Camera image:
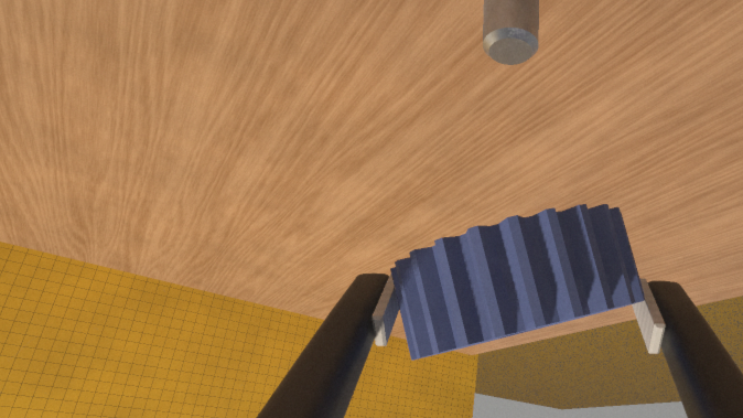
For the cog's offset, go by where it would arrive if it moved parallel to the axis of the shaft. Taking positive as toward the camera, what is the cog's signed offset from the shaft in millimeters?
+3 mm
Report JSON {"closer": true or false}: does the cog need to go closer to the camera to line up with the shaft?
{"closer": false}
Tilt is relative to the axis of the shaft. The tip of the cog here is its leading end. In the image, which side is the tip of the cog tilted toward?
Left
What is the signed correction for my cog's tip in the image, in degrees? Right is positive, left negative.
15°
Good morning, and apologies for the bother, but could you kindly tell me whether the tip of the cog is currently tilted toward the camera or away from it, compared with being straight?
Toward
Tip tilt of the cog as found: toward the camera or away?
As found, the tip is tilted 3° toward the camera.
